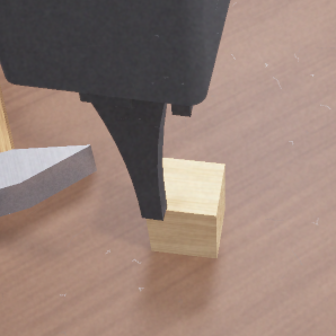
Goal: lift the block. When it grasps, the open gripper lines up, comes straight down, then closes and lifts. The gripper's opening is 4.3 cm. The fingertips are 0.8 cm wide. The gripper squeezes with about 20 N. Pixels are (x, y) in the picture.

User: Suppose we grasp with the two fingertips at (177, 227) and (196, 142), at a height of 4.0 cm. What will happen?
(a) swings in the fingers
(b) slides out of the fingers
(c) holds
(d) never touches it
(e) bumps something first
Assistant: d
